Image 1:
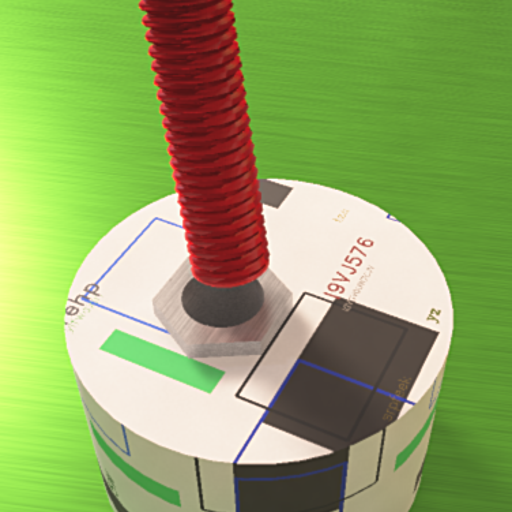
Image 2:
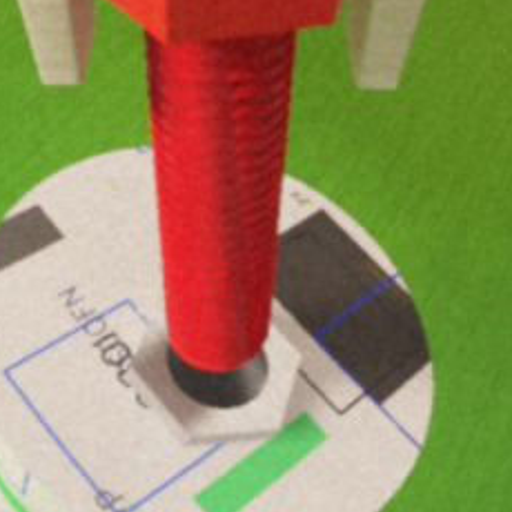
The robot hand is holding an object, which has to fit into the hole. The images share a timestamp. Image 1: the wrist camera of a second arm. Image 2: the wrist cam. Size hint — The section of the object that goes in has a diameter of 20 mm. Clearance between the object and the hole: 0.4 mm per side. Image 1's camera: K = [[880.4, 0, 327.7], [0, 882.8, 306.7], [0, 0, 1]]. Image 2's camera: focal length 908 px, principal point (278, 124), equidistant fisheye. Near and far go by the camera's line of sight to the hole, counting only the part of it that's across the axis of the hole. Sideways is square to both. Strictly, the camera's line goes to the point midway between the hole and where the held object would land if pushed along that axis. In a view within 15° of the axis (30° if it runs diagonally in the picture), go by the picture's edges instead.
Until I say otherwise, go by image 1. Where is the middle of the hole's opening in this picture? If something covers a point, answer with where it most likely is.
(222, 296)

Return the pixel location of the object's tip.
(231, 267)

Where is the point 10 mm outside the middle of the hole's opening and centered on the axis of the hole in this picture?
(221, 268)

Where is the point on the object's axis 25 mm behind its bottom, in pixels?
(215, 175)

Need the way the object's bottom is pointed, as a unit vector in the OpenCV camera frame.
[0.09, 0.83, 0.56]

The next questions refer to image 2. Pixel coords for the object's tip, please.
(218, 327)

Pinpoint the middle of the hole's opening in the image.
(218, 361)

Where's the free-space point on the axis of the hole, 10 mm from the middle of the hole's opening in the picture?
(232, 336)

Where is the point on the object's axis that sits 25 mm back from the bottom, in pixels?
(218, 253)

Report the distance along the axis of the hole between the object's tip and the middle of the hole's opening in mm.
7 mm

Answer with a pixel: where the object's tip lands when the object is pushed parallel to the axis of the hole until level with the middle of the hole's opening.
(208, 345)

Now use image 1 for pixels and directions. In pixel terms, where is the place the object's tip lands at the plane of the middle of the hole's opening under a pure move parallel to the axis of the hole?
(232, 288)

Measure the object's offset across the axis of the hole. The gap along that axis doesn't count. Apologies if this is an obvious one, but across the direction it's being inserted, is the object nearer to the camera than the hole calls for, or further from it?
further

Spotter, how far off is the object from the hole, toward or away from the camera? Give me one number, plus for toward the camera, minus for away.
-3 mm

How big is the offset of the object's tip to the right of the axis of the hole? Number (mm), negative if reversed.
3

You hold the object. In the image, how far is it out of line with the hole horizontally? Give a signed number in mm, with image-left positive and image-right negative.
-3 mm

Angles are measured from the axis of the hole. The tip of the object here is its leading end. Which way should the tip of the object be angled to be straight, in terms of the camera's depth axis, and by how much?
Away from the camera, 14°

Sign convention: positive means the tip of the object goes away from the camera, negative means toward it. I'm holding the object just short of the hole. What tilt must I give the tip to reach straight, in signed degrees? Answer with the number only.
14

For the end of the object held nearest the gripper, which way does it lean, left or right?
left
